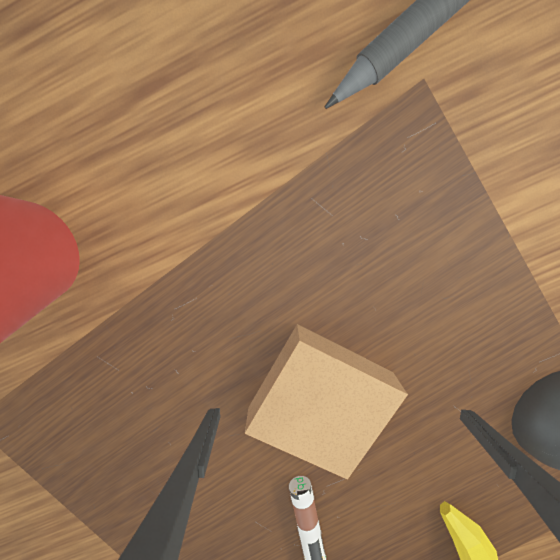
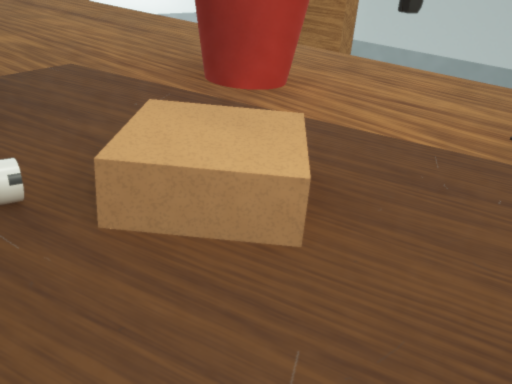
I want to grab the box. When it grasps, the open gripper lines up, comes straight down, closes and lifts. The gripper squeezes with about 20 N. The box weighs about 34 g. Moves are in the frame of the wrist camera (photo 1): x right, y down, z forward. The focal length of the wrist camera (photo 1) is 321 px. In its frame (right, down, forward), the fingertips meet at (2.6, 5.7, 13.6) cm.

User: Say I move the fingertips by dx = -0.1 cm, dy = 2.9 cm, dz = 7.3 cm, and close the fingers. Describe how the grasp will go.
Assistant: It's held firmly, and lifts cleanly.

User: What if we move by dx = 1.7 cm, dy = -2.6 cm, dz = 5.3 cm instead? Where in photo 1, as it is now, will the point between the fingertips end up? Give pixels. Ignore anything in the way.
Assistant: (351, 331)

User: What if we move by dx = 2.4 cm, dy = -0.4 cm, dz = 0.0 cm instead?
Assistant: (397, 402)

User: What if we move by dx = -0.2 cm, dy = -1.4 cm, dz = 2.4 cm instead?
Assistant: (328, 365)

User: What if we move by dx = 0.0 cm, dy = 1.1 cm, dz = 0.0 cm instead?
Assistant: (340, 438)

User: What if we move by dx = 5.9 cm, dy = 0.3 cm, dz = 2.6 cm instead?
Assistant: (447, 398)

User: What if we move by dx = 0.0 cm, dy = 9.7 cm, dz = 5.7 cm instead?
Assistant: (322, 534)

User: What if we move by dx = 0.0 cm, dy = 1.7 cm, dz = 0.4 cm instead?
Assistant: (338, 447)

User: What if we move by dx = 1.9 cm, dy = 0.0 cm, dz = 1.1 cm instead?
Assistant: (377, 403)
